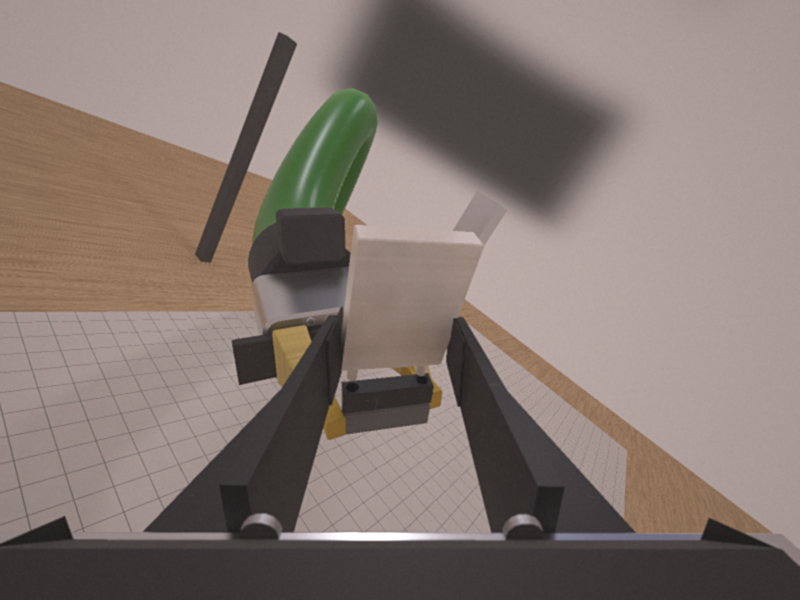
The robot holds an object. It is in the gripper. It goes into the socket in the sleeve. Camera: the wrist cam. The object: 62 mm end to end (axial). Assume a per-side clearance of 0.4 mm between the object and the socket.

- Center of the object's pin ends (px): [386, 375]
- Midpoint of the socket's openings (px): [388, 383]
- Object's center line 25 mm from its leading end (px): [398, 328]
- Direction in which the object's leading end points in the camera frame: [-0.19, 0.78, 0.60]
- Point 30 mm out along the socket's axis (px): [393, 320]
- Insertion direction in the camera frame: [-0.09, 0.85, 0.53]
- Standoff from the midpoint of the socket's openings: 1.4 mm
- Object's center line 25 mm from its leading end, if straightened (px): [391, 323]
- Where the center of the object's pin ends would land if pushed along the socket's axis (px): [386, 377]
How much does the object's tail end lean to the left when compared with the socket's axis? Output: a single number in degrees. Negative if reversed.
-6.0
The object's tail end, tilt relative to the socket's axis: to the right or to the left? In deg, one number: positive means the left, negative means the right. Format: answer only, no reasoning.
-6.0
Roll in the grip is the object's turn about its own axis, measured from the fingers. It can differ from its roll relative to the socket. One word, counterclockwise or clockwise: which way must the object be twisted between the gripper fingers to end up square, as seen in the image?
clockwise
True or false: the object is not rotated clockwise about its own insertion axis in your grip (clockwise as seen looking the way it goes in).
True
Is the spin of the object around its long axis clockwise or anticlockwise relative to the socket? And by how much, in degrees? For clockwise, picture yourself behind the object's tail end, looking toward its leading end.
1.5° anticlockwise
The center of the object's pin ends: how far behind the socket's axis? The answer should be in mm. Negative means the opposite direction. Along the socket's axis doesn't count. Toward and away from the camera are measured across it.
3.0
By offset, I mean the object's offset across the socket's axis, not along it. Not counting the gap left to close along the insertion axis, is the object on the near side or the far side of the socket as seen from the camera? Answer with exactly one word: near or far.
far
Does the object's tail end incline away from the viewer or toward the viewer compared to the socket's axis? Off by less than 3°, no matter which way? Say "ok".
Toward
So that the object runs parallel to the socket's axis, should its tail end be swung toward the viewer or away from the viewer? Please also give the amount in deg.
5.3° away
